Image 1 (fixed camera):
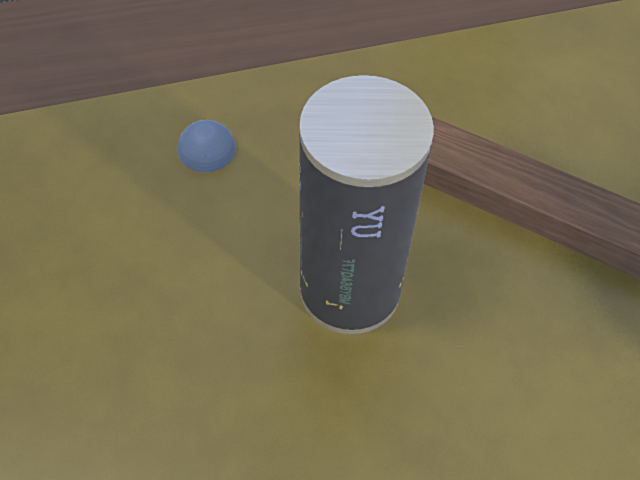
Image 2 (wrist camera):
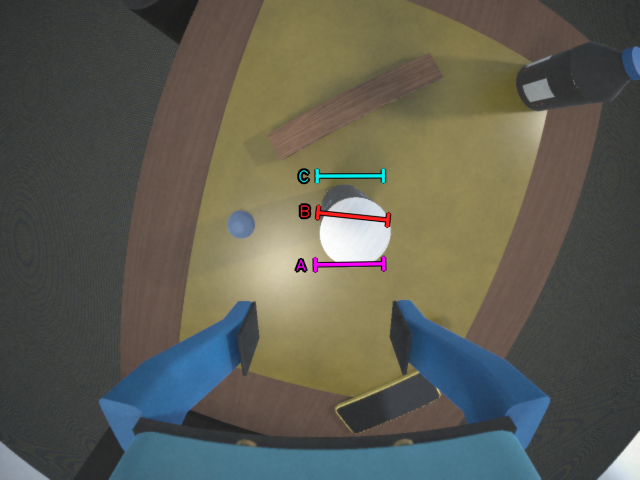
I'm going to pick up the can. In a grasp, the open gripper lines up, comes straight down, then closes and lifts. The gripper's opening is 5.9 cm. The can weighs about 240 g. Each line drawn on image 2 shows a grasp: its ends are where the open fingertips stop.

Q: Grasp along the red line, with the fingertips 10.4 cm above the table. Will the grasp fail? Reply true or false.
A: false

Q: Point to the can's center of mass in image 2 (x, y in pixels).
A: (348, 217)
